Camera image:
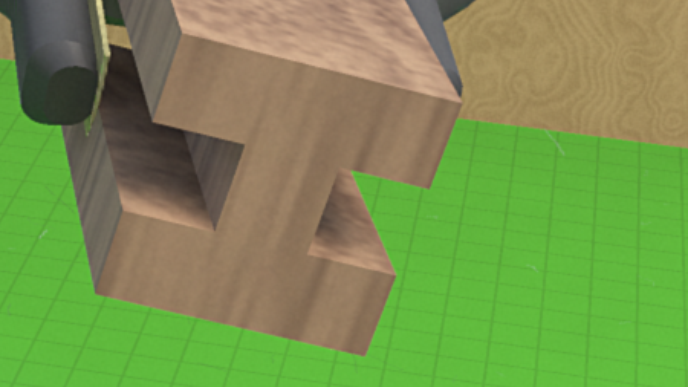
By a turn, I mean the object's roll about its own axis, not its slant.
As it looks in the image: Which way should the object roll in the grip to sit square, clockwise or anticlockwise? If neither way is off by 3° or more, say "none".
anticlockwise
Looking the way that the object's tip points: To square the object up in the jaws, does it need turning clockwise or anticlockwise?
clockwise
